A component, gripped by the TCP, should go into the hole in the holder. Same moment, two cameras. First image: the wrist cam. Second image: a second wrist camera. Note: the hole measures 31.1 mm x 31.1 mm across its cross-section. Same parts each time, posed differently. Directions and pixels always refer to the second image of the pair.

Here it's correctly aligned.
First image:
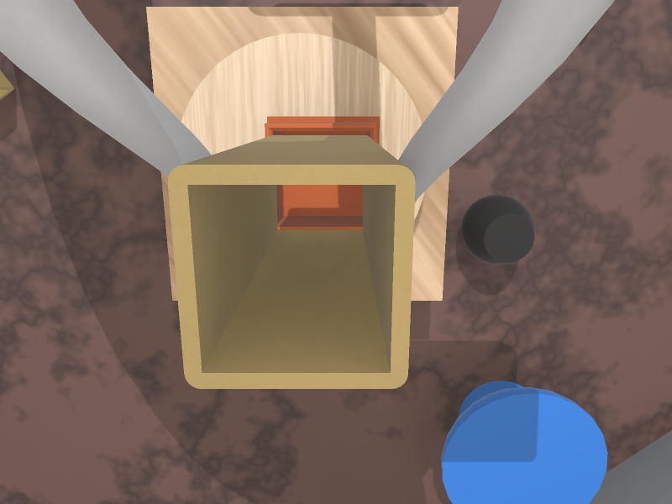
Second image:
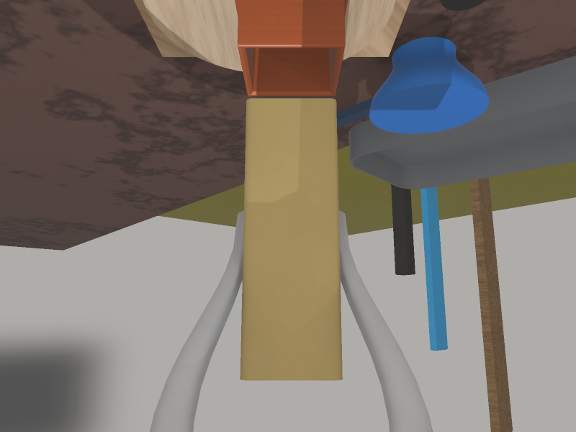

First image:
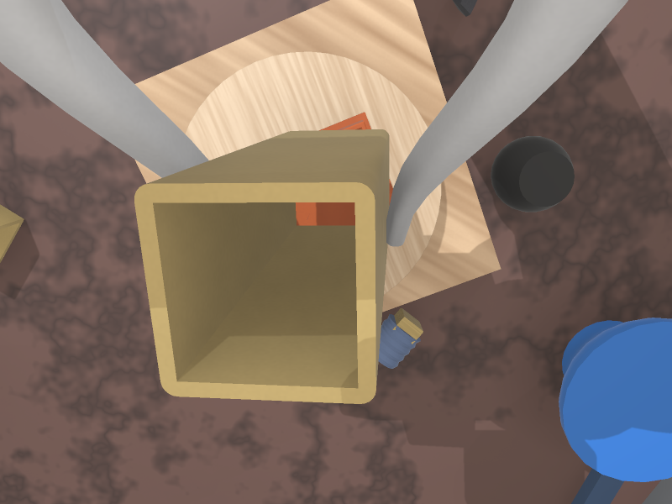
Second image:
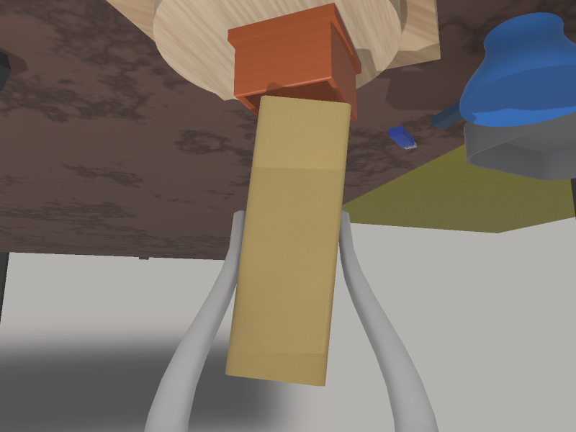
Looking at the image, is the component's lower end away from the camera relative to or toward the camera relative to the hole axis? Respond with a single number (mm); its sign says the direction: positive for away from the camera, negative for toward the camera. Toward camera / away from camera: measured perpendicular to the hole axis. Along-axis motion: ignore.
-6

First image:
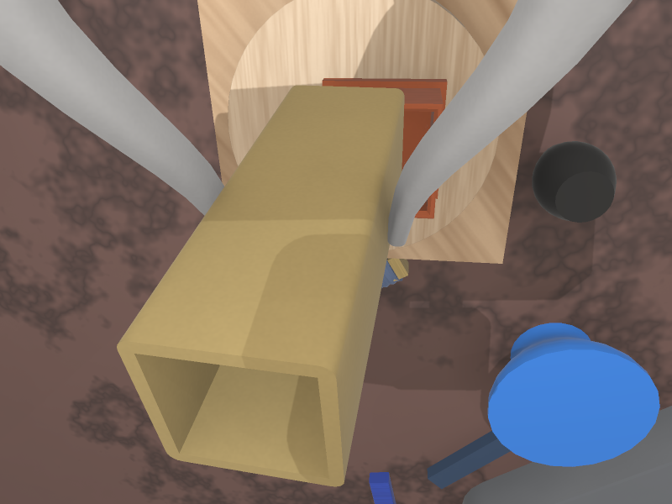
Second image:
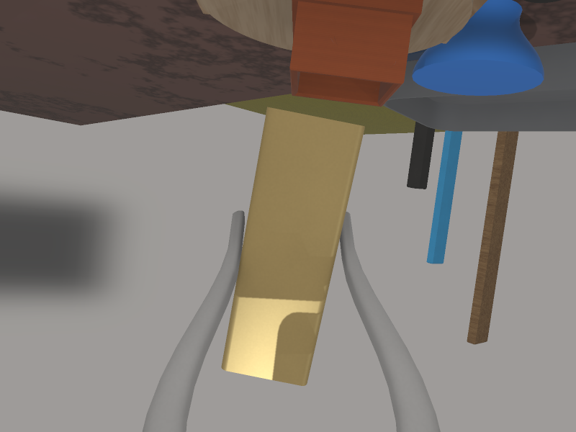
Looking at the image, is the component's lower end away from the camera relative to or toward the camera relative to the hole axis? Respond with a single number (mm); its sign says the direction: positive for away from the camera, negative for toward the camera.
-11

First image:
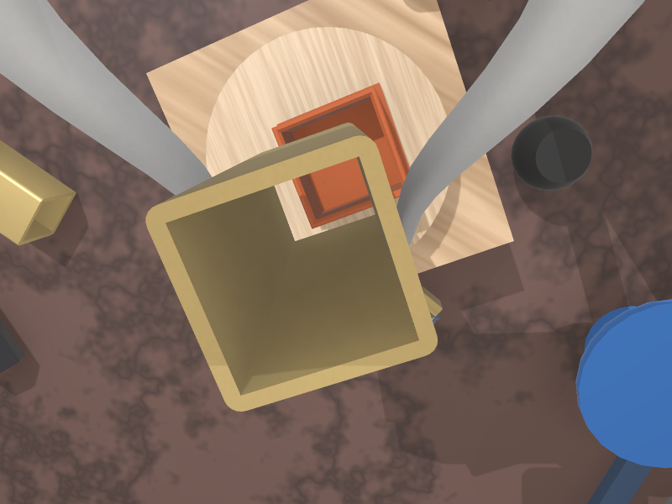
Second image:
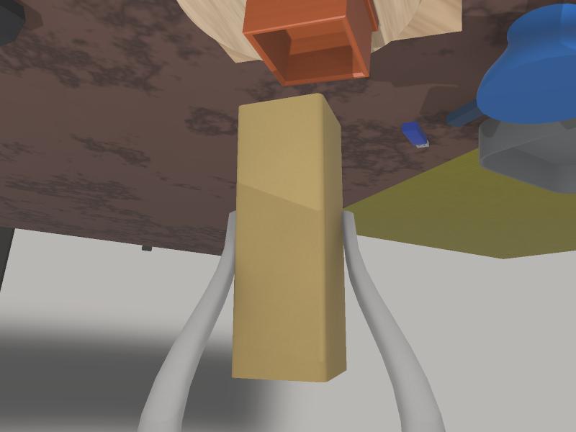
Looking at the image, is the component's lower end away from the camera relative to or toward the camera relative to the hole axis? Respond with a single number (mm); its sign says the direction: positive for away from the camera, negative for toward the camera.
7
